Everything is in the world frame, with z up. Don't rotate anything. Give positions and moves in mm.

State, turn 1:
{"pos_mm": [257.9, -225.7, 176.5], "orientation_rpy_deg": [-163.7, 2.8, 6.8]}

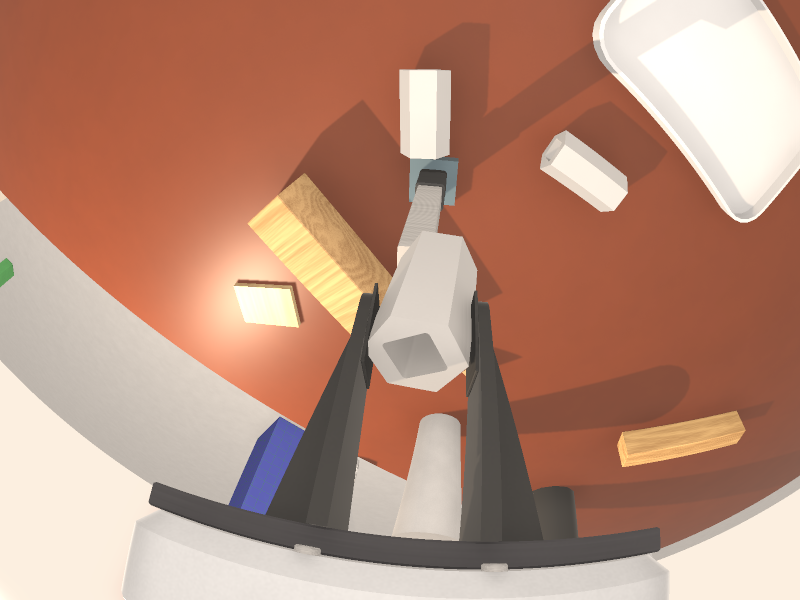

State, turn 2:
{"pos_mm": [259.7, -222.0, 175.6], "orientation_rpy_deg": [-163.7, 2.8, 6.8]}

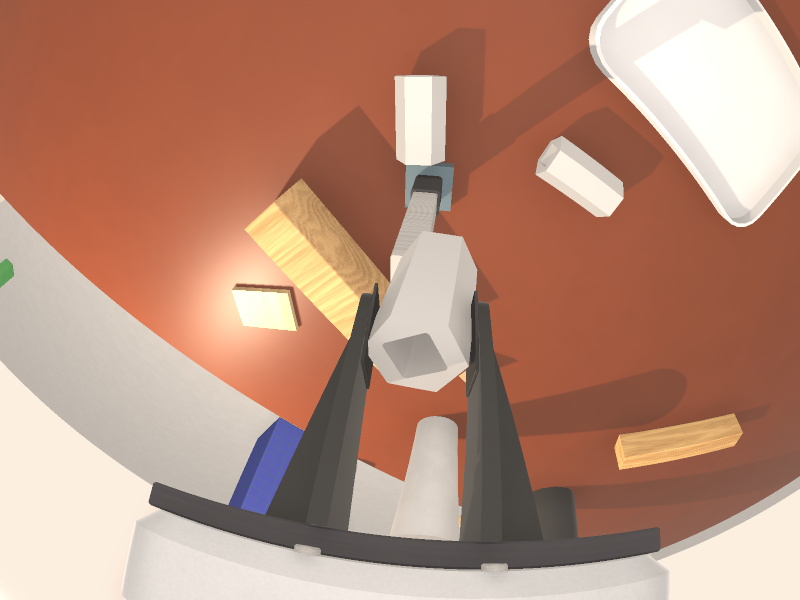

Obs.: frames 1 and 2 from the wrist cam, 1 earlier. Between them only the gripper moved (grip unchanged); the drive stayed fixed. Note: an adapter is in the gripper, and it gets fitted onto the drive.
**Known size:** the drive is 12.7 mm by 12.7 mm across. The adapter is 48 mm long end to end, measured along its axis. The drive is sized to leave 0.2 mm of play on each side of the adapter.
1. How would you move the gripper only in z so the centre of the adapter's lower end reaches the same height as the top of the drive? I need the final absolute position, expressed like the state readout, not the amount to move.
[259.7, -222.0, 174.3]
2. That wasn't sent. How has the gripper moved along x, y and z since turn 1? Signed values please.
[1.8, 3.7, -0.9]
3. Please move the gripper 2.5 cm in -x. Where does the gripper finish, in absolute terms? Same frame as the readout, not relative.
[234.7, -222.0, 175.6]
